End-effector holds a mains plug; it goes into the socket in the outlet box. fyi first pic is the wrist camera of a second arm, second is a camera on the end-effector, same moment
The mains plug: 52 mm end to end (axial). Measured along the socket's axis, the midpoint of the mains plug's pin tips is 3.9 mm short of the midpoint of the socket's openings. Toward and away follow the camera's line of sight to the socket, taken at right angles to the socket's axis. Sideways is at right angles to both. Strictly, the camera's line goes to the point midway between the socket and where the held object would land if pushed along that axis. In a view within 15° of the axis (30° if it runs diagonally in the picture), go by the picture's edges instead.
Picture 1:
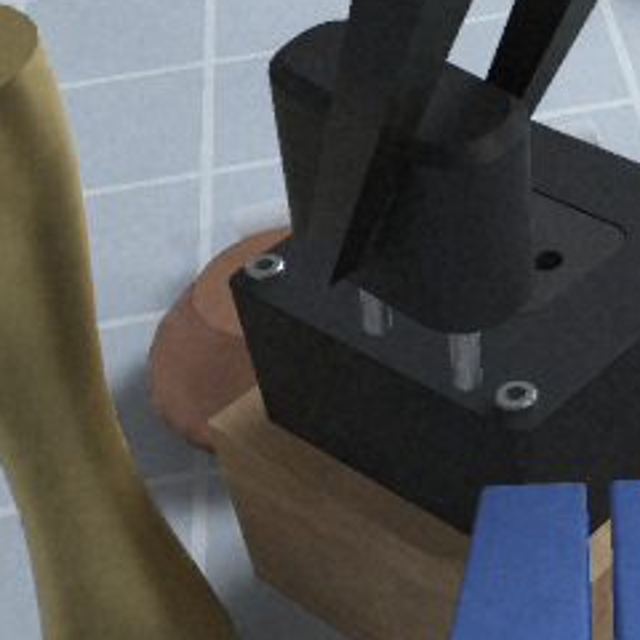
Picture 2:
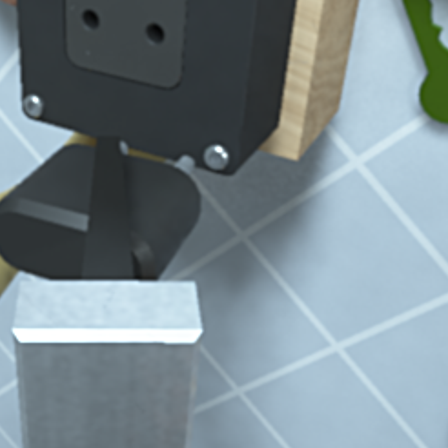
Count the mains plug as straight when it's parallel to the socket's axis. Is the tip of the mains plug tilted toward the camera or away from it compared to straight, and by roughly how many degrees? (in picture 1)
Away from the camera, 4°

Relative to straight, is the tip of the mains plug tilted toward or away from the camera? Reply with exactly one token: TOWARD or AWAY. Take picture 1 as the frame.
AWAY

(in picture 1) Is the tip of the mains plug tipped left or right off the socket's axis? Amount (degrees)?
Left, 5 degrees

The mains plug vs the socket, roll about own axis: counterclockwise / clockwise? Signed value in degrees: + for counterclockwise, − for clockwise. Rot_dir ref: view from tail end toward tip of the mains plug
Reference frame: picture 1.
0

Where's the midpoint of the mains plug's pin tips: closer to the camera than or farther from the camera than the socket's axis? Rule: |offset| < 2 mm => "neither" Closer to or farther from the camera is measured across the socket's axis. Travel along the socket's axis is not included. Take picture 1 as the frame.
Closer

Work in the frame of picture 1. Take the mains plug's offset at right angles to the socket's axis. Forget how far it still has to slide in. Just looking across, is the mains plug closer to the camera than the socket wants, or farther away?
closer
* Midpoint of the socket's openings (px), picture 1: (505, 241)
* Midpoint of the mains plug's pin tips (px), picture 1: (422, 354)
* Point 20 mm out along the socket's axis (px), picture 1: (488, 144)
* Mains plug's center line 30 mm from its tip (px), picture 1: (407, 203)
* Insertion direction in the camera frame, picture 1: [0.06, 0.80, 0.60]
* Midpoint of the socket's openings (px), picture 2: (121, 27)
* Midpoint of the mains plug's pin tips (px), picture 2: (153, 155)
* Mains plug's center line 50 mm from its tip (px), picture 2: (67, 251)
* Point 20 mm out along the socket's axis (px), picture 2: (79, 50)
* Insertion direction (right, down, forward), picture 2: [0.51, -0.45, 0.73]
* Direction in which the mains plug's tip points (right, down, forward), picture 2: [0.41, -0.46, 0.79]
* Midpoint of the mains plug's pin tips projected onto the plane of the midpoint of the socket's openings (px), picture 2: (160, 149)
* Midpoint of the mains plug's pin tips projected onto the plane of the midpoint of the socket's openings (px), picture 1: (426, 373)

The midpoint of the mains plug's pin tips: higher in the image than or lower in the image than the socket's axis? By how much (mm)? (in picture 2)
Lower, 32.0 mm
